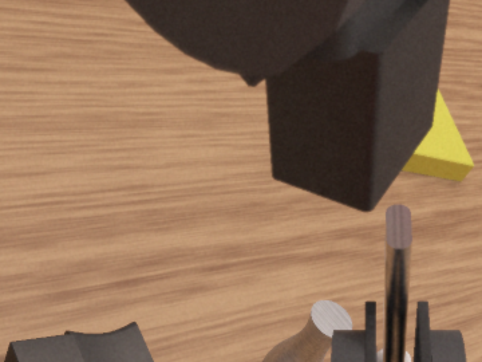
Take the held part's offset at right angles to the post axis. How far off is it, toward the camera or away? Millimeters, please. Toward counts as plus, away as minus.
+8 mm

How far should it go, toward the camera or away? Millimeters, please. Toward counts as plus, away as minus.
-8 mm

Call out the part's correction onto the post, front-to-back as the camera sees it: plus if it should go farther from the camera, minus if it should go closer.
+8 mm

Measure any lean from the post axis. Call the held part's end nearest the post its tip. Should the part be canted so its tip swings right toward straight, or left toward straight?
Right

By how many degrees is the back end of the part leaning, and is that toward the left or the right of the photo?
3°, toward the right.

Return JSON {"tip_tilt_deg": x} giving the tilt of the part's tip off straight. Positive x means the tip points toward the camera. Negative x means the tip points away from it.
{"tip_tilt_deg": -2}

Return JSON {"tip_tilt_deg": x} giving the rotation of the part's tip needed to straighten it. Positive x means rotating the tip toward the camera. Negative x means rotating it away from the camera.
{"tip_tilt_deg": 2}

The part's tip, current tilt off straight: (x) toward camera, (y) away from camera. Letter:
y

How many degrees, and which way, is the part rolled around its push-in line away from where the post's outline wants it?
25° clockwise.

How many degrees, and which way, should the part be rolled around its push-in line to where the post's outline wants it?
25° counterclockwise.

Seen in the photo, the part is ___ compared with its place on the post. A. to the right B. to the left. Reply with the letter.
B

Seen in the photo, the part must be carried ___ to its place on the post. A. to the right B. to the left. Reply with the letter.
A
